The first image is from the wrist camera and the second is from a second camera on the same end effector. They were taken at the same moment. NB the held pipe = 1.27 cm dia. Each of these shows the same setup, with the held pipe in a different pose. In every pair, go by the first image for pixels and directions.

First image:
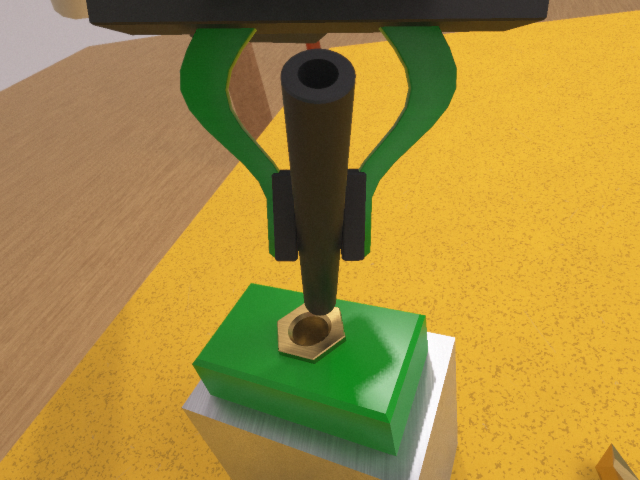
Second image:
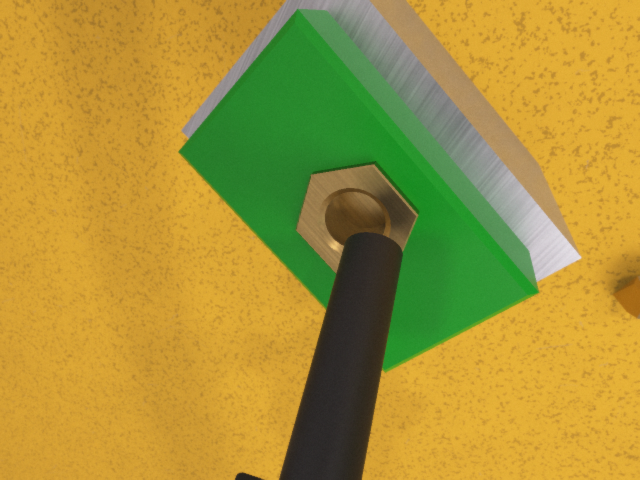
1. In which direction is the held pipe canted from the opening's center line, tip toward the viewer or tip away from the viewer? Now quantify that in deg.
Away, 26.9 deg
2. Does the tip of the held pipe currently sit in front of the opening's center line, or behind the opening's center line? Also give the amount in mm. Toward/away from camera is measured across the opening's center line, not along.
Behind, 1.0 mm
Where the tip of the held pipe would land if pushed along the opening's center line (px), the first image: (326, 321)

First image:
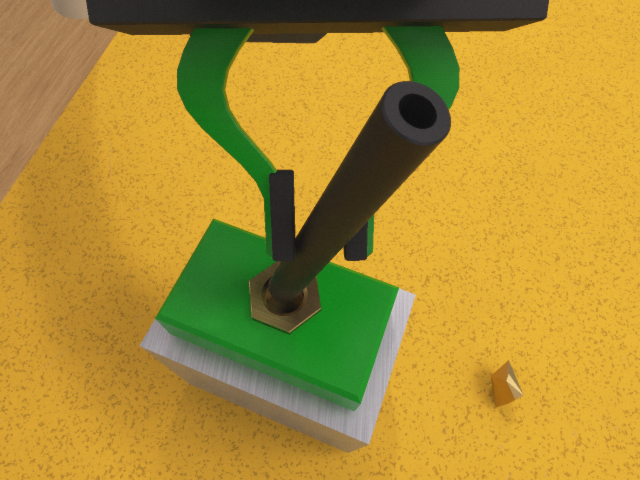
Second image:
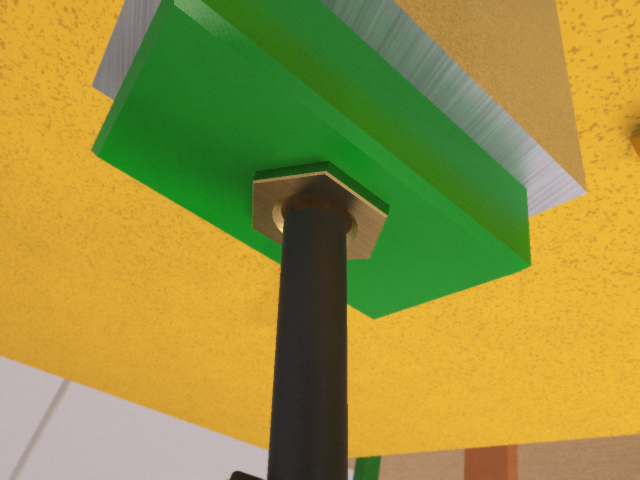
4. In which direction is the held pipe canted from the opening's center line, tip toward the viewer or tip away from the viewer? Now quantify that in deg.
Away, 7.8 deg
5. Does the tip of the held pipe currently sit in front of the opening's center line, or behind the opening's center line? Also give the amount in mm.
Behind, 2.3 mm
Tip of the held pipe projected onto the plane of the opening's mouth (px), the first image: (284, 288)

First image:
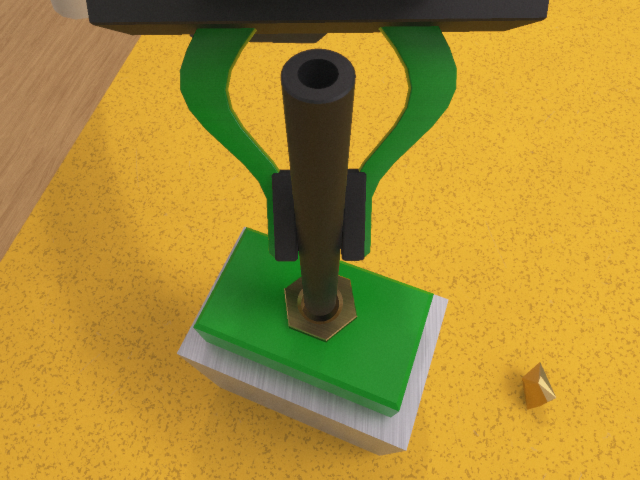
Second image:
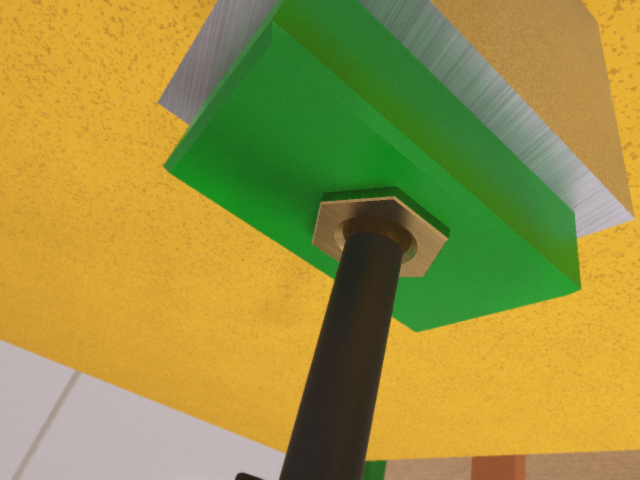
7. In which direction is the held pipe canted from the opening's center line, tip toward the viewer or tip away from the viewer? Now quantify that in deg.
0.0 deg
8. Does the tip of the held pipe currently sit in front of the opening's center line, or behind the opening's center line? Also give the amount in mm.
0.0 mm
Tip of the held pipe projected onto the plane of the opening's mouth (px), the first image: (320, 301)

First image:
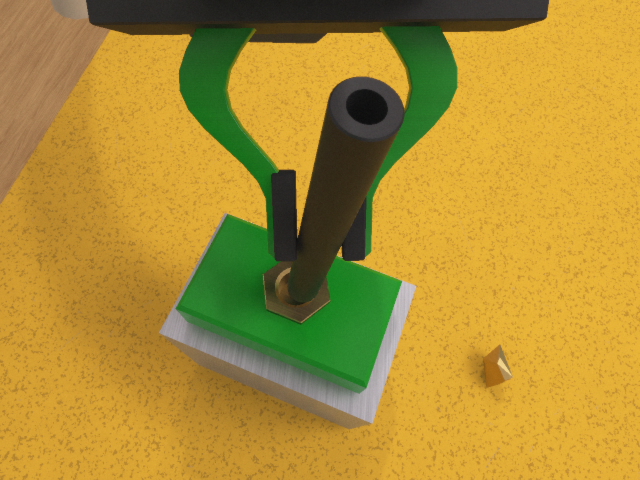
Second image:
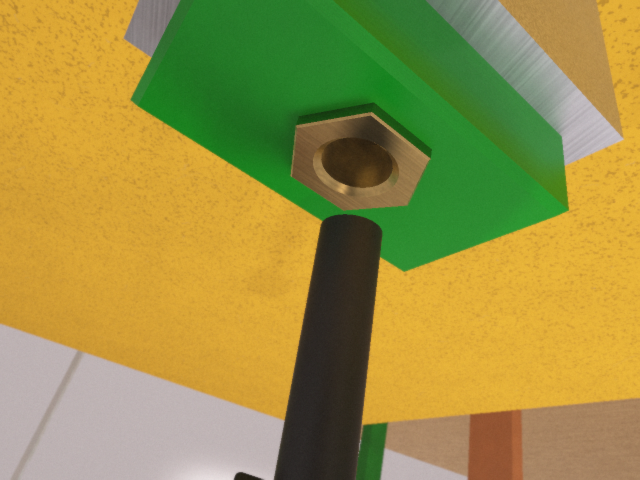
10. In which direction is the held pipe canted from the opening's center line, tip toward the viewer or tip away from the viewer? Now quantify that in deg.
Away, 3.5 deg
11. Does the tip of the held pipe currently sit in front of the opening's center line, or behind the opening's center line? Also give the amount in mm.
In front, 3.9 mm
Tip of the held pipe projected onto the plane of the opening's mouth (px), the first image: (302, 295)
